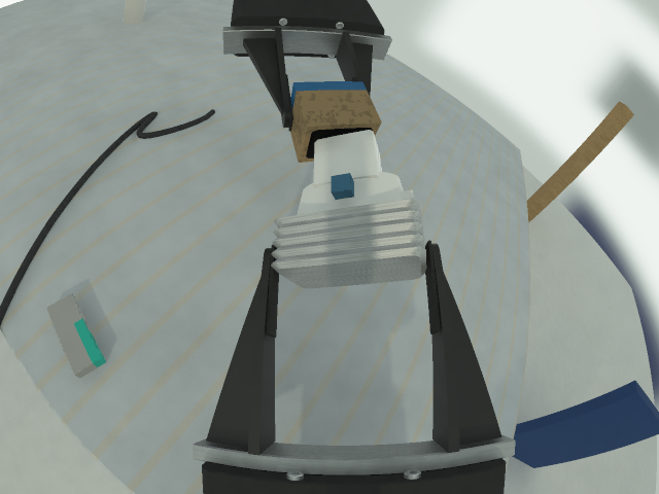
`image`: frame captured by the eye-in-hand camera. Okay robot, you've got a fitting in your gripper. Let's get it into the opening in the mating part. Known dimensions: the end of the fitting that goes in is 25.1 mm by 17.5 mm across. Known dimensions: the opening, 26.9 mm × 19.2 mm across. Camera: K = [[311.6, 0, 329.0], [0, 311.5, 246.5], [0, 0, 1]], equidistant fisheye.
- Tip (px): (348, 146)
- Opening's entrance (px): (338, 143)
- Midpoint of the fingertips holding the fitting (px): (351, 247)
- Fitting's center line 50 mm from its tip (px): (351, 255)
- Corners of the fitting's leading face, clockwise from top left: (315, 140), (371, 129), (378, 153), (327, 162)
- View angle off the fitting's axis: 49°
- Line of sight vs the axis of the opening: 55°
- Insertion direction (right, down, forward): [-0.25, -0.92, 0.29]
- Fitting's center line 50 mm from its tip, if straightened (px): (384, 255)
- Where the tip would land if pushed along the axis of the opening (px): (345, 140)
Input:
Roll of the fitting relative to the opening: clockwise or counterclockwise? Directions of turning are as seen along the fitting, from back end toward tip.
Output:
Counterclockwise
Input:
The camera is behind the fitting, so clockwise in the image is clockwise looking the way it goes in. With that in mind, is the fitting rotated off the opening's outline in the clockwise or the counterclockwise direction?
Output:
It's rotated off in the counterclockwise direction.
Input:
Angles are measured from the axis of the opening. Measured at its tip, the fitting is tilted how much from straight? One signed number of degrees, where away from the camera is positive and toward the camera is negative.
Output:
+8°
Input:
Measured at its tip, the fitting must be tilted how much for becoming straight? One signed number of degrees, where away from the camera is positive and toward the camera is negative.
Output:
-8°
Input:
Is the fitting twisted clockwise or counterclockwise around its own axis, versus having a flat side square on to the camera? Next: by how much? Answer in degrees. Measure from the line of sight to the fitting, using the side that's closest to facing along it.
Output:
Counterclockwise, 13°
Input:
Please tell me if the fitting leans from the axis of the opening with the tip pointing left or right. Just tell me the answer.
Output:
Right
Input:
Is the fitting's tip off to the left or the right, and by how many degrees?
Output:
The right, 13°
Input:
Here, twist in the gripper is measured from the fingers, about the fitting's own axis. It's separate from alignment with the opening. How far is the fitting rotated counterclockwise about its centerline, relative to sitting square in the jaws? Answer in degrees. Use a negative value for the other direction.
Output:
13
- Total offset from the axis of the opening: 3.3 mm
